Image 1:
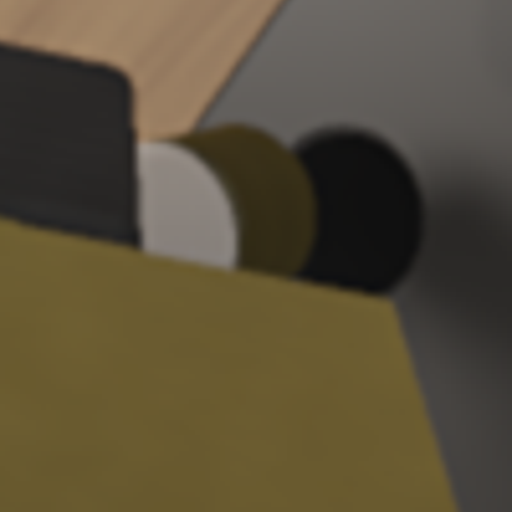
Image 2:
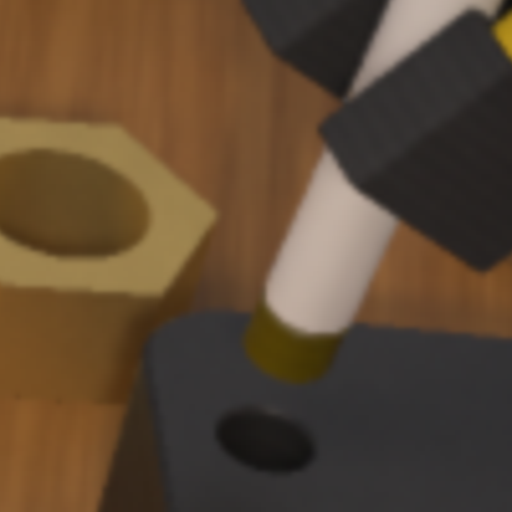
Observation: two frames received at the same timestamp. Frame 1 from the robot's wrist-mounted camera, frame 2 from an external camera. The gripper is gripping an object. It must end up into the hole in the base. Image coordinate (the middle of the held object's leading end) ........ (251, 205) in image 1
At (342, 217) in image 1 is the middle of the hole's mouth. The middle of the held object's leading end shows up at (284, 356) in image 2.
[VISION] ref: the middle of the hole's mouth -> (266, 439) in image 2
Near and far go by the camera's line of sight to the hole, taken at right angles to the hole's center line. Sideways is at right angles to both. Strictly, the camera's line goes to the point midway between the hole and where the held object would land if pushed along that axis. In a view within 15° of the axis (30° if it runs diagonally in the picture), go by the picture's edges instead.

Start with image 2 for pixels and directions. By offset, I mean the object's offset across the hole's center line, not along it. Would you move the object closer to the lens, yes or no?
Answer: Yes
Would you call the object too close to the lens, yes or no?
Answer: No
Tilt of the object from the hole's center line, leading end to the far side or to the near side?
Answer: far side
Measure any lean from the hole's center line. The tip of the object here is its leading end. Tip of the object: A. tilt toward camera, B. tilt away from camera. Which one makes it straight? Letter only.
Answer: A
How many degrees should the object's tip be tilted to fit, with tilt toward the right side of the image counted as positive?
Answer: 5°
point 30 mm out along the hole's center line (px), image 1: (40, 237)
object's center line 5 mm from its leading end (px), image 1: (200, 220)
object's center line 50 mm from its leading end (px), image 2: (440, 10)
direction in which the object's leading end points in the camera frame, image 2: [-0.10, 0.67, 0.74]
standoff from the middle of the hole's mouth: 10.7 mm
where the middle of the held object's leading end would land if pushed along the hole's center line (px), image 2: (260, 433)
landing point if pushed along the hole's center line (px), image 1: (345, 200)
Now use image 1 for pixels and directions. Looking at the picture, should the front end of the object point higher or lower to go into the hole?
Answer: lower
